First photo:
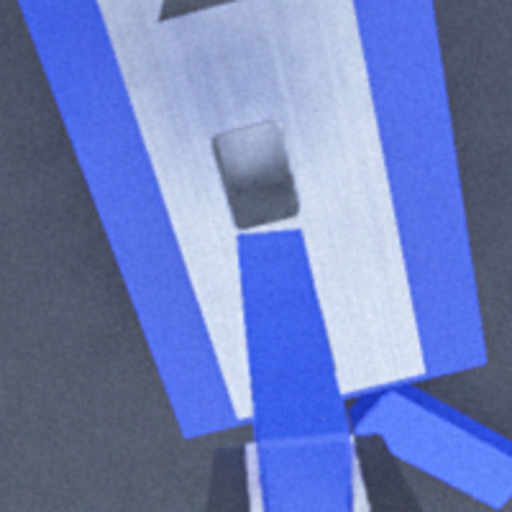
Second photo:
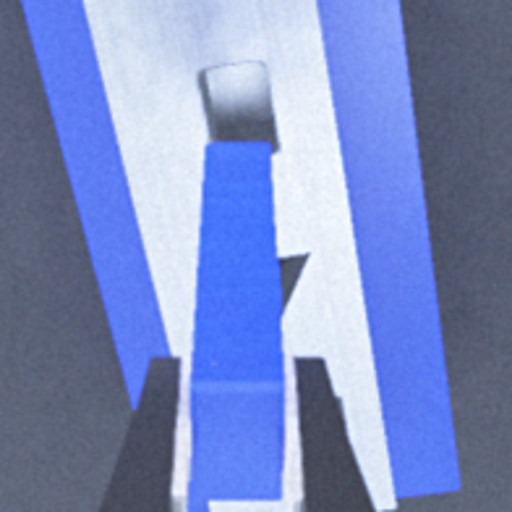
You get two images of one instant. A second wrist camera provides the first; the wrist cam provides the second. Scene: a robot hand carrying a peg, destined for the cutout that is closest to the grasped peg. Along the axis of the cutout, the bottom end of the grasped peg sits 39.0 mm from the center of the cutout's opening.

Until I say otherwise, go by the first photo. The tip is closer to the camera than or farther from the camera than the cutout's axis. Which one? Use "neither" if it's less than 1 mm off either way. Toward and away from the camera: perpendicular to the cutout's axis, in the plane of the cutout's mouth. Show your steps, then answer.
The first photo: tip at (272, 278), cutout at (256, 179)
The second photo: tip at (237, 189), cutout at (238, 114)
Let g be the gap along the axis, d the offset away from the first photo's camera, and s the offset to the right in the first photo
s ≈ -0.3 mm
In the first photo it looks 18.0 mm out along the axis: 0.4 g + 0.91 d = 18.0
In the second photo it looks 13.5 mm out along the axis: 0.4 g - 0.91 d + 0.1 s = 13.5
Solving: g = 39.4 mm, d = 2.5 mm
Answer: farther
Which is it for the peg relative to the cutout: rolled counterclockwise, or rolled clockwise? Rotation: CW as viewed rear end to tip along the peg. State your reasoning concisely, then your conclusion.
Across its tip, its midline runs from (243, 281) to (300, 276)
Matched to the cutout, that would run from (244, 285) to (300, 271)
So it's rolled about 10° clockwise
Answer: clockwise
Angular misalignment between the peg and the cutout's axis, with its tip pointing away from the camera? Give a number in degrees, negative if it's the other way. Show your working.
If it were straight, the peg would be seen about 29° from end-on
It's seen about 27° from end-on
Its rear end leans 29 - 27 = 2° closer to the camera, so its tip points farther from the camera
Answer: 2
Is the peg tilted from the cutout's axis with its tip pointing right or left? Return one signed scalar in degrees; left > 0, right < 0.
0
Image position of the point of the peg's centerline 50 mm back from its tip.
(297, 437)
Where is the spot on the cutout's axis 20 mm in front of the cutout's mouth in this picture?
(263, 220)
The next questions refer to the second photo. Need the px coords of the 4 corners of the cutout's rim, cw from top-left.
(195, 72), (263, 61), (280, 155), (215, 166)
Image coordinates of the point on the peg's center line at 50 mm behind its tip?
(237, 372)
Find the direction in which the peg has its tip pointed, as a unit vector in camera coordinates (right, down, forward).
[0.00, -0.44, 0.90]
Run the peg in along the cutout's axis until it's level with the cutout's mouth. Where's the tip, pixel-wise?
(239, 104)
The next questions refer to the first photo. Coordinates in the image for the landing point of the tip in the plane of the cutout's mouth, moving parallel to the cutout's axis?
(257, 190)
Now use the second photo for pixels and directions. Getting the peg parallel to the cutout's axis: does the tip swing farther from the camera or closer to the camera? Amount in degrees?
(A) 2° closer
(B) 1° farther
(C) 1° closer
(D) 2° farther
D
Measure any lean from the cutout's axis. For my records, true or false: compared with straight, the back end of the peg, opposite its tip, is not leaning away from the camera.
False
